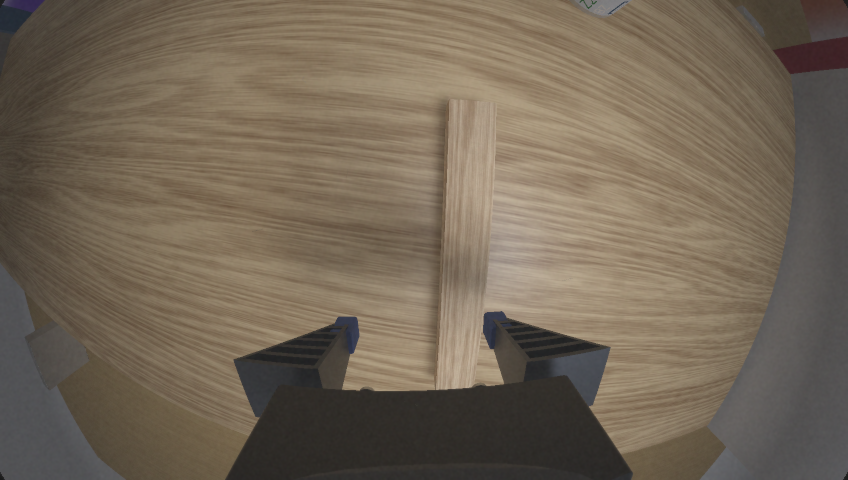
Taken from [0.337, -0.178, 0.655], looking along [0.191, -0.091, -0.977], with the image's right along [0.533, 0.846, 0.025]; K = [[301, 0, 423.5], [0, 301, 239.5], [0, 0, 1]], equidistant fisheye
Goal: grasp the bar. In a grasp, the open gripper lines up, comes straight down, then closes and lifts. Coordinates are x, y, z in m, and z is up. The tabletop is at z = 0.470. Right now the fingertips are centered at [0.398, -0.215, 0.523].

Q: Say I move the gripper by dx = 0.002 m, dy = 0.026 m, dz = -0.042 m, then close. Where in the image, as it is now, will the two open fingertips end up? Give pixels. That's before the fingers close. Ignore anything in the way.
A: [407, 276] and [506, 272]

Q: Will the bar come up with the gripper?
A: Yes.

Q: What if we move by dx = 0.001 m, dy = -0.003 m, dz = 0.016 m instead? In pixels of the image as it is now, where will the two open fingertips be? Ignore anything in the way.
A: [350, 348] and [486, 344]

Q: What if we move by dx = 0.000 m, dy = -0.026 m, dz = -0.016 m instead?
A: [328, 333] and [436, 332]

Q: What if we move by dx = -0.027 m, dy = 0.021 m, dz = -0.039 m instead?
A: [371, 242] and [477, 239]

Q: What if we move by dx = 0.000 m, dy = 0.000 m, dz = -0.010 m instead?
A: [361, 318] and [479, 314]
